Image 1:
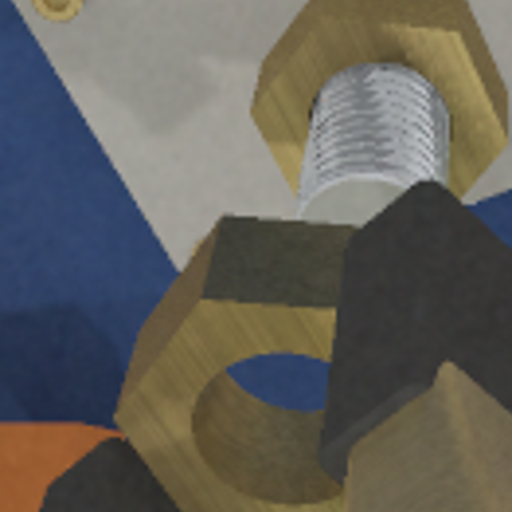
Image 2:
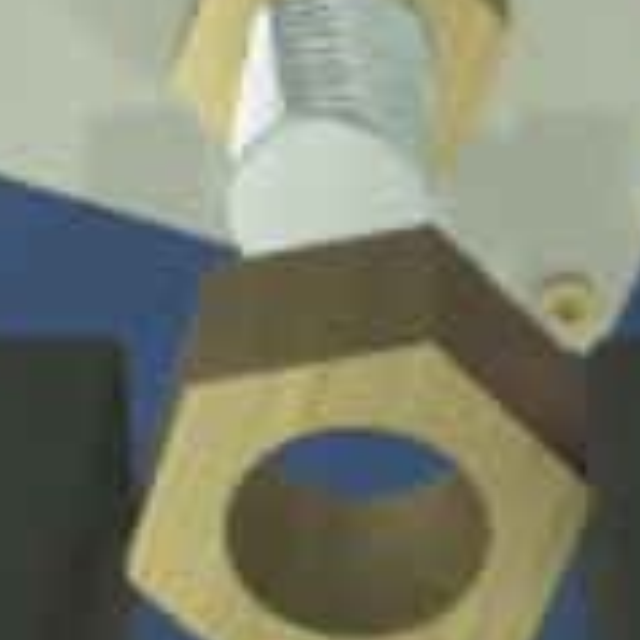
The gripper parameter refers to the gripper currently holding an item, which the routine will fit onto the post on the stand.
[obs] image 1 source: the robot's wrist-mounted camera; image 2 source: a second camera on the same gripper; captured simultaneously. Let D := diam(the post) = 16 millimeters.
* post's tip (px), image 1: (367, 241)
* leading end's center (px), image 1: (302, 339)
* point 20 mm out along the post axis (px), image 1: (355, 356)
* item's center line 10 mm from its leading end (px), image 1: (292, 405)
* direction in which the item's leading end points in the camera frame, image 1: [-0.01, -0.56, 0.83]
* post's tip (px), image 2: (326, 210)
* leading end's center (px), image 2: (364, 399)
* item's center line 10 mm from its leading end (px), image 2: (359, 496)
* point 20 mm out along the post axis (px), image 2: (311, 371)
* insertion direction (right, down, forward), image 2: [0.00, -0.38, 0.92]
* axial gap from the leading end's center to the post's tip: 18 mm
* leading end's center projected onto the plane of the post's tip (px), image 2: (371, 252)
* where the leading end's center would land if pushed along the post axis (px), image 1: (318, 237)
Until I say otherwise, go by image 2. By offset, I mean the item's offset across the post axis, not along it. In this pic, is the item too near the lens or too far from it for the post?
Too far
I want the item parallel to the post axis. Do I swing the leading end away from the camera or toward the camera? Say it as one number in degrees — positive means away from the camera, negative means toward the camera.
0
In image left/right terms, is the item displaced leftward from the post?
No
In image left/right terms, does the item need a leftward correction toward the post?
Yes
